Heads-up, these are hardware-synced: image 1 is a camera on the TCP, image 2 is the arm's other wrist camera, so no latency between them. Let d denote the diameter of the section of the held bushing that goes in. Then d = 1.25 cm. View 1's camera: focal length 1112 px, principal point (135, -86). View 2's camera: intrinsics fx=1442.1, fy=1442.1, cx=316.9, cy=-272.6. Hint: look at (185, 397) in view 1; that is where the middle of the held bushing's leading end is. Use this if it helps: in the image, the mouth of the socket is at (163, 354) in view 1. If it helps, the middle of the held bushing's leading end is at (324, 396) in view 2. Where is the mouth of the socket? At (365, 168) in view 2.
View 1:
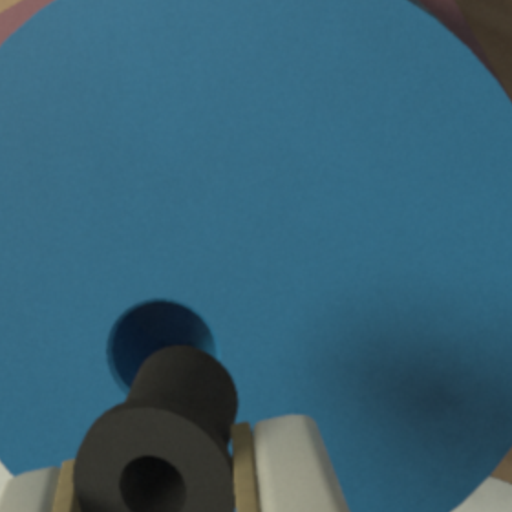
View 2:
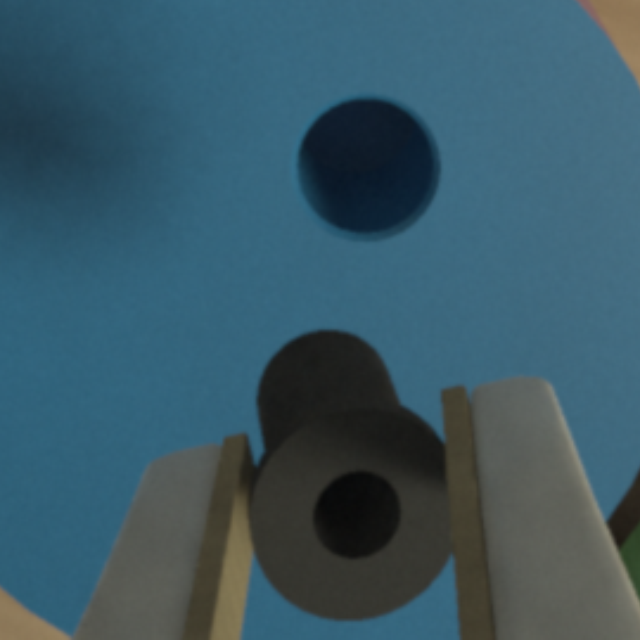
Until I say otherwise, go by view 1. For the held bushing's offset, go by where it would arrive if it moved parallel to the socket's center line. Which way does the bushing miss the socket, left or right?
right
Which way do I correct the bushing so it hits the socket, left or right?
left
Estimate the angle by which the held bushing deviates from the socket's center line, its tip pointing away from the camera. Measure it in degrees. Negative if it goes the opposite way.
-2
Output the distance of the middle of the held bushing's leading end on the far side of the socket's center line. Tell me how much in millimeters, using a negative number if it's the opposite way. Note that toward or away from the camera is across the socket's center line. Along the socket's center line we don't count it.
-10.8
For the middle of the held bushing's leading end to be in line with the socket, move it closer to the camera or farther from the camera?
farther
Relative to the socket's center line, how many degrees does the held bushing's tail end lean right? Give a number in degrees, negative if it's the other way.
-5
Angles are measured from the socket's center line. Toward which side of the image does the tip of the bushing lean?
Right
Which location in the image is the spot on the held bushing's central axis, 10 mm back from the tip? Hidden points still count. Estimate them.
(169, 441)
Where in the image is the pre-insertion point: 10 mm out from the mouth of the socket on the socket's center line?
(156, 386)
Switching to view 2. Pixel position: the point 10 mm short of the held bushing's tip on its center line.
(340, 454)
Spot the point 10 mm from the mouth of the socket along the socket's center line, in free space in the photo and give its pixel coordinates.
(371, 200)
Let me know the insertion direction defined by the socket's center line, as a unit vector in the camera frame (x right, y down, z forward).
[-0.03, -0.04, 1.00]
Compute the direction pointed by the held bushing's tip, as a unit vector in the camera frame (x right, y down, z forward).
[-0.13, -0.03, 0.99]
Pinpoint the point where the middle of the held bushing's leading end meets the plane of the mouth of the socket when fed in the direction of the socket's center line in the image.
(314, 254)
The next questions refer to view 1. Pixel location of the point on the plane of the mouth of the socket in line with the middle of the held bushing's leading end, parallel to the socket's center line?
(203, 290)
